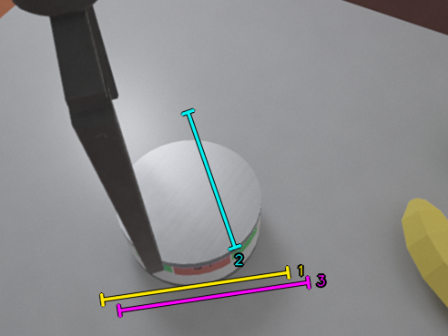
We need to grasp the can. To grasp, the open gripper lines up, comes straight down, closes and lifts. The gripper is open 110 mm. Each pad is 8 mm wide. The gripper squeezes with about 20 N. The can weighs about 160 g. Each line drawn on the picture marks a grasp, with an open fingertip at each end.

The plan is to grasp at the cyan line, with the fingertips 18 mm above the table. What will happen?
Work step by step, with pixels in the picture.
Open fingertips: (188, 112) and (234, 247)
Way in: a finger hits the can at (240, 234).
Answer: A finger hits the can on the way in.
